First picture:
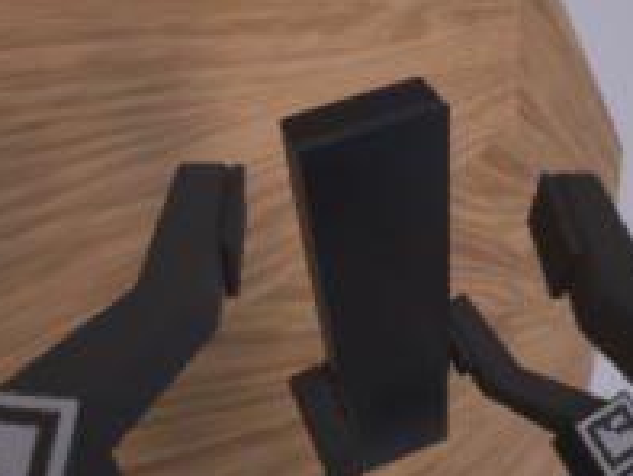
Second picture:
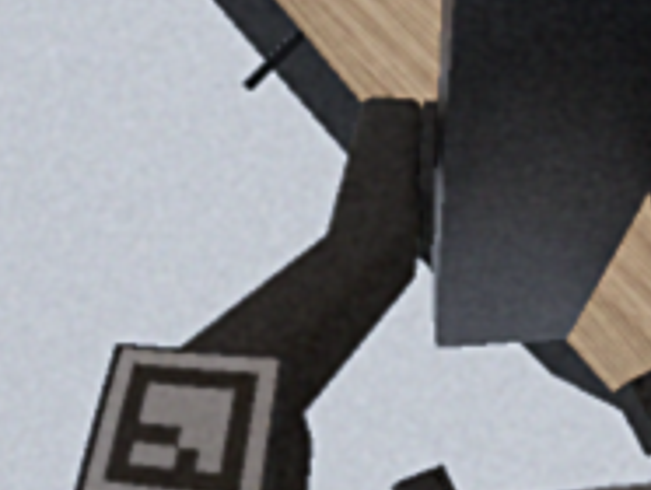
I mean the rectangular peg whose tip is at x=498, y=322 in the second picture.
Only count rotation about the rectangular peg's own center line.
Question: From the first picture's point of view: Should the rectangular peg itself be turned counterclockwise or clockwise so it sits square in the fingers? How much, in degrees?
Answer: counterclockwise, 5°
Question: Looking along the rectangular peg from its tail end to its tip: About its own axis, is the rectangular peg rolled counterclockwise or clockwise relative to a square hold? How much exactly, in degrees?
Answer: counterclockwise, 5°
